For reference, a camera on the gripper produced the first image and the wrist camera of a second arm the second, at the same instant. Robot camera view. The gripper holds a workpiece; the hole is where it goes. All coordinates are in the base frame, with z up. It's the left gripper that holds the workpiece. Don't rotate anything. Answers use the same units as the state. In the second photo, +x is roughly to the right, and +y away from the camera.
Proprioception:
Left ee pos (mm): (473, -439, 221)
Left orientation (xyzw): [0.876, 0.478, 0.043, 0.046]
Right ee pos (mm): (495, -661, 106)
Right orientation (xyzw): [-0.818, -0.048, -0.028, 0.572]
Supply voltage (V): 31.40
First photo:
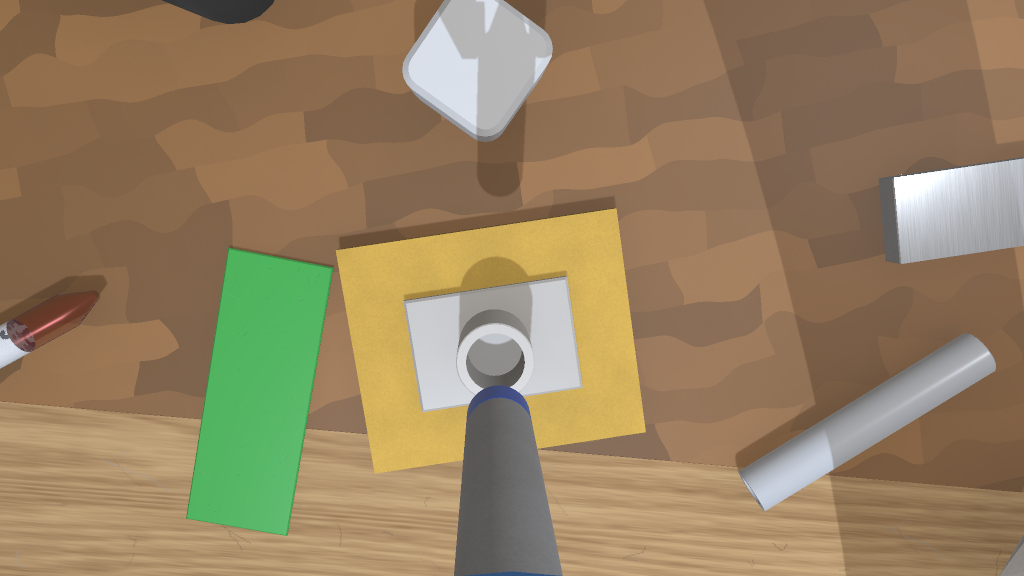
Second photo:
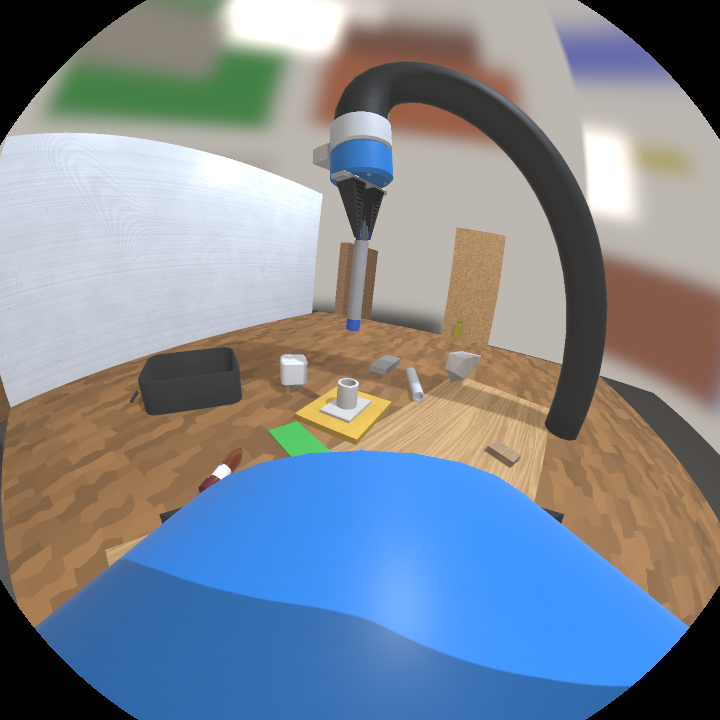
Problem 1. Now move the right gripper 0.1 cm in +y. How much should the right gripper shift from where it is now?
(0, 1, 0)
